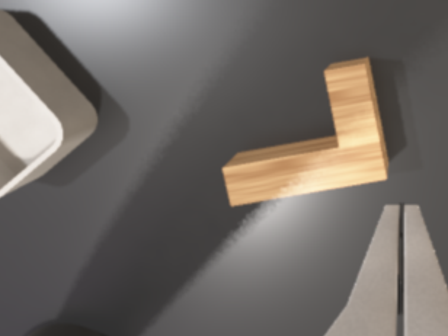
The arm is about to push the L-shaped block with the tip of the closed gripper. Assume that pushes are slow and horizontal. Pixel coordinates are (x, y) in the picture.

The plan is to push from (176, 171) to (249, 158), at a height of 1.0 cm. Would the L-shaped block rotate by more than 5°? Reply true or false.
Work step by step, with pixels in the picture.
In the picture, it goes mostly right.
The center of mass is at (323, 144).
The push's line passes through the center of mass.
Pushing right, through the center of mass, slides it with almost no turn.
Answer: false
